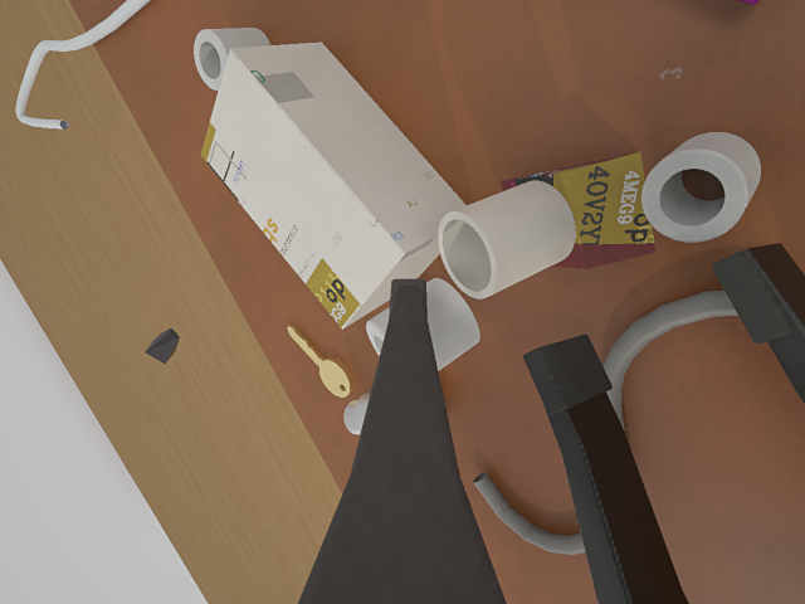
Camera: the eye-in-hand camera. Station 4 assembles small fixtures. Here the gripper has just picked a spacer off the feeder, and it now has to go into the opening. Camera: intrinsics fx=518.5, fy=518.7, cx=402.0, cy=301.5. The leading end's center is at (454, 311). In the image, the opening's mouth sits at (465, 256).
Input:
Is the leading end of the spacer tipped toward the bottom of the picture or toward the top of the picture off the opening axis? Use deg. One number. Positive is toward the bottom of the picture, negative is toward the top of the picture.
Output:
-8

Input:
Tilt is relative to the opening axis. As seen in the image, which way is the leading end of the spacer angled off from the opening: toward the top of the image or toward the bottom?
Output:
top

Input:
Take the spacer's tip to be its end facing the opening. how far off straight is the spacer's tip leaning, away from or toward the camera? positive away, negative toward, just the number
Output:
-8°

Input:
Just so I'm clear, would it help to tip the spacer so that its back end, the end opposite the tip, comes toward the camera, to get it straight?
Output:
Yes

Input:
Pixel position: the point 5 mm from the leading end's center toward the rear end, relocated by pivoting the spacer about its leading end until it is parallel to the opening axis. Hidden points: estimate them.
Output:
(439, 318)

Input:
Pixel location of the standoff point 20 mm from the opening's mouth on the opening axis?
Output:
(405, 282)

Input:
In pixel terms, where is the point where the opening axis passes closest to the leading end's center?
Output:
(433, 270)

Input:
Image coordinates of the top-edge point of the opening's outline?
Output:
(449, 221)

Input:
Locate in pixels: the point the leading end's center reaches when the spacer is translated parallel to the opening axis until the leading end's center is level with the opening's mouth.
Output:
(485, 296)

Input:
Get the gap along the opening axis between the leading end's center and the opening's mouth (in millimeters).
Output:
11

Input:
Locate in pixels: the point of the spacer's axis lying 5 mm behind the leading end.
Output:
(439, 321)

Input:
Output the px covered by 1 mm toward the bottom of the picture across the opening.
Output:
3.6

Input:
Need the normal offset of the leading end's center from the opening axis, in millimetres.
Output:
12
